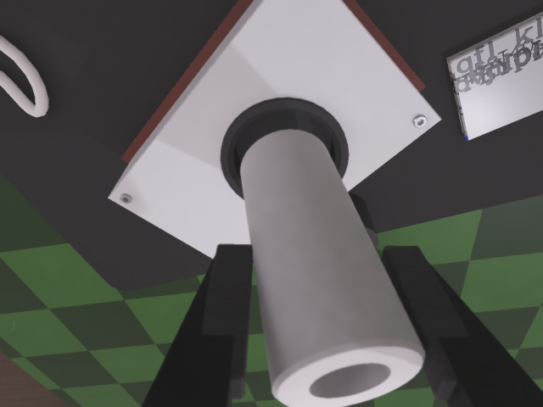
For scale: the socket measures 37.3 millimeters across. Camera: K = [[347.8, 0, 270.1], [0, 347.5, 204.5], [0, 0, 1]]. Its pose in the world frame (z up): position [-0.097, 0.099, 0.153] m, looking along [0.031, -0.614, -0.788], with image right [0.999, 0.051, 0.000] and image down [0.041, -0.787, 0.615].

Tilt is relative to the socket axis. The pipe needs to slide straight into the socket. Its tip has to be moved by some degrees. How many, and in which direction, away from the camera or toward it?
6 degrees, away from the camera.
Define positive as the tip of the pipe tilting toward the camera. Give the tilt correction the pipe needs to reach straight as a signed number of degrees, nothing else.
-6
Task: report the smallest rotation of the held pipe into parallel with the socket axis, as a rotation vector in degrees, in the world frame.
[-4, -9, 0]
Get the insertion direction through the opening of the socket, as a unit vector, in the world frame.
[0.00, 0.00, -1.00]
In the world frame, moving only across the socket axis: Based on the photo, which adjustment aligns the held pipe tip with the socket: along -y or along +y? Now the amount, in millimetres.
+y, 0.3 mm
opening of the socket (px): (284, 162)
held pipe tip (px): (285, 169)
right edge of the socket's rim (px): (335, 158)
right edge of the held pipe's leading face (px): (329, 162)
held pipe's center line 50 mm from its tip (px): (321, 288)
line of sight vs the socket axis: 31°
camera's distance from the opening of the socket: 12.7 cm
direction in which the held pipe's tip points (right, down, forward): [-0.15, -0.67, 0.73]
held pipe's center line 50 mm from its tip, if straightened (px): (292, 280)
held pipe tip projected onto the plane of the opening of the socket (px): (285, 162)
